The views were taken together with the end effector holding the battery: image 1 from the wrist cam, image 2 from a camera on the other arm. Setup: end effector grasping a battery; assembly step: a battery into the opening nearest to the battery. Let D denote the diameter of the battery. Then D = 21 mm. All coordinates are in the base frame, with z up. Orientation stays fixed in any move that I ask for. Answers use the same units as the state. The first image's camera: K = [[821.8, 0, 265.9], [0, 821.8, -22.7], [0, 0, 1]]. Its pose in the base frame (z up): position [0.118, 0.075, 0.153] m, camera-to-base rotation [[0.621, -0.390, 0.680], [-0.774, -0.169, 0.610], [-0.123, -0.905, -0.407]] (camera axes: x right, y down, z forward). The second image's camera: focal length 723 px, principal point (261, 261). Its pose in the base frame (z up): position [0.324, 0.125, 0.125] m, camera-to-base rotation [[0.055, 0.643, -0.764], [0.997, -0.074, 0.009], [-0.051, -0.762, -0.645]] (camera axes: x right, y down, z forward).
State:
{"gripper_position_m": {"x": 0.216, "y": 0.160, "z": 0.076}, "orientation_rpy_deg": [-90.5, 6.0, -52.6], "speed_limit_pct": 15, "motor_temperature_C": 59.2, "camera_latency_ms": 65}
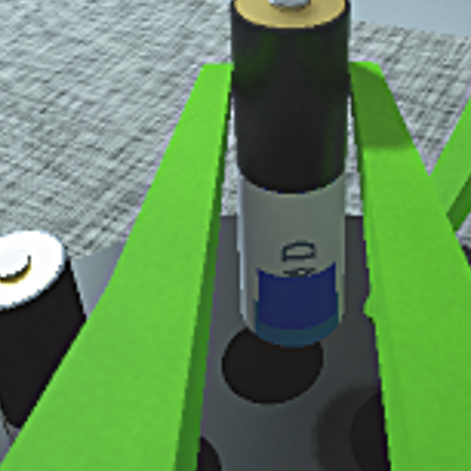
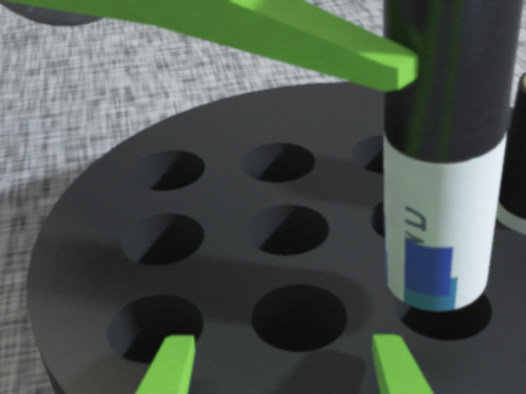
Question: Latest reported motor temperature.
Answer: 59.2 C

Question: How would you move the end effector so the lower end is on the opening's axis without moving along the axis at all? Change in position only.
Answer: {"x": -0.004, "y": 0.004, "z": 0.000}
